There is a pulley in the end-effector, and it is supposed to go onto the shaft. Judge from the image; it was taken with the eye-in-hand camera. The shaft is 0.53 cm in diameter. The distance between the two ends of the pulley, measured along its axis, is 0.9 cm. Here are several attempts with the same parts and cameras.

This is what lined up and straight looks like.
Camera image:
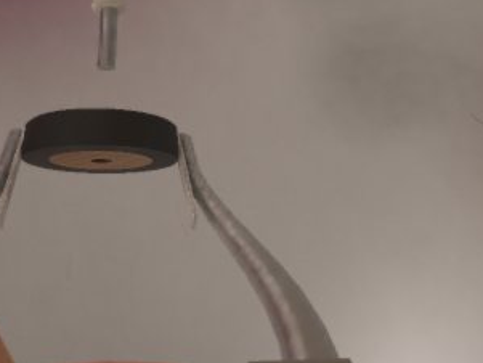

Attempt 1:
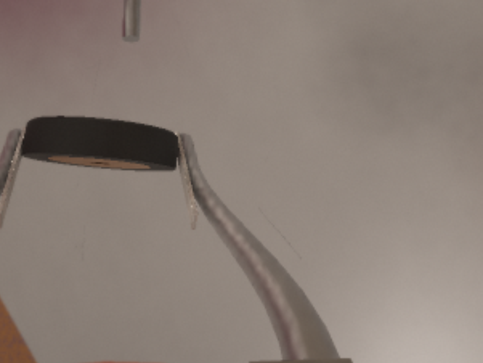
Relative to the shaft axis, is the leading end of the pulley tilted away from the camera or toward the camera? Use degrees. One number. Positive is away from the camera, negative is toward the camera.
-5.8
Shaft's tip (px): (131, 39)
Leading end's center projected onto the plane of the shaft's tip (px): (109, 36)
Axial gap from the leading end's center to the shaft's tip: 0.0277 m

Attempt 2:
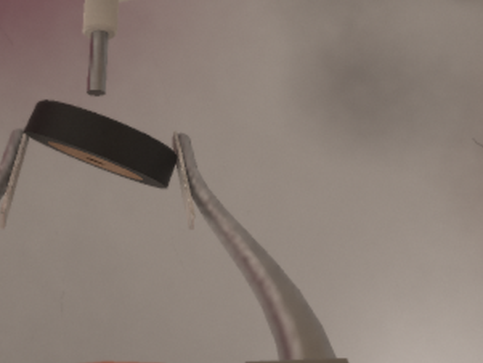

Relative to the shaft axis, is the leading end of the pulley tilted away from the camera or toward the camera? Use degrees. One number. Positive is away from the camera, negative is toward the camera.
-8.1
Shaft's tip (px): (96, 92)
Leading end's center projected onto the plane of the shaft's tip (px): (110, 94)
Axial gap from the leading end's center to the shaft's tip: 0.0101 m

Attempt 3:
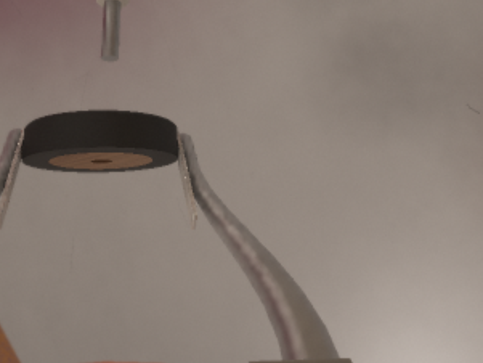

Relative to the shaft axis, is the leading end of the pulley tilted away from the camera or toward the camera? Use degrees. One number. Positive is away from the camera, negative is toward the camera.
-1.1
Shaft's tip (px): (109, 58)
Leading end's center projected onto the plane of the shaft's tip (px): (106, 55)
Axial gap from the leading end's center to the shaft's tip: 0.0213 m

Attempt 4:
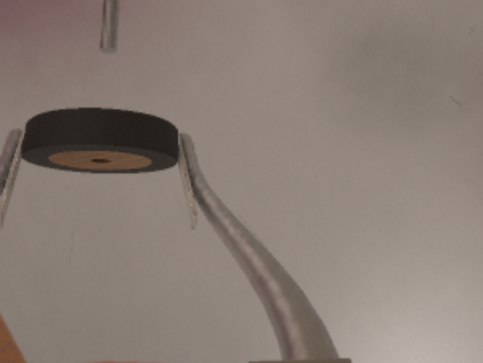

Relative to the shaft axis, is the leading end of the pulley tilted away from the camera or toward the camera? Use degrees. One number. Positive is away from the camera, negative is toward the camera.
0.0
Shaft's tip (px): (108, 50)
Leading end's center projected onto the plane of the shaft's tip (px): (108, 40)
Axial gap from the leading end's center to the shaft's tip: 0.0262 m

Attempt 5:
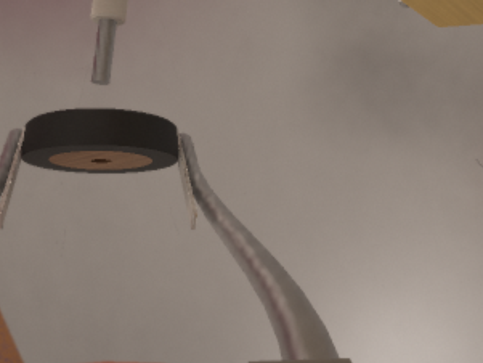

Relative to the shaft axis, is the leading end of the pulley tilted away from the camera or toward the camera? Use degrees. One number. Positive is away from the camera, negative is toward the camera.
4.5
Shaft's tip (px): (100, 82)
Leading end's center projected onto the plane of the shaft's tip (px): (108, 84)
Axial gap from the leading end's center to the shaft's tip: 0.0122 m

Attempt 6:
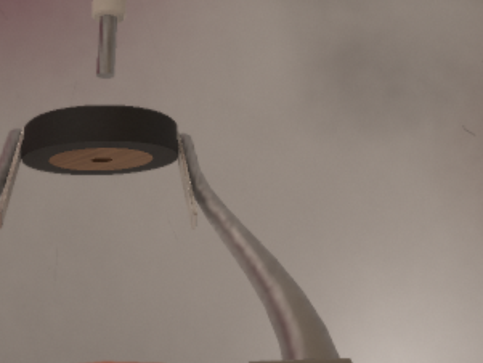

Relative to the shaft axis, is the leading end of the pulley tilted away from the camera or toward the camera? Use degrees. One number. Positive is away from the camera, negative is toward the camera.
2.0
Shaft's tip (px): (105, 75)
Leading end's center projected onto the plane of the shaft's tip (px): (105, 73)
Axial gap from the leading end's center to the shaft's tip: 0.0155 m
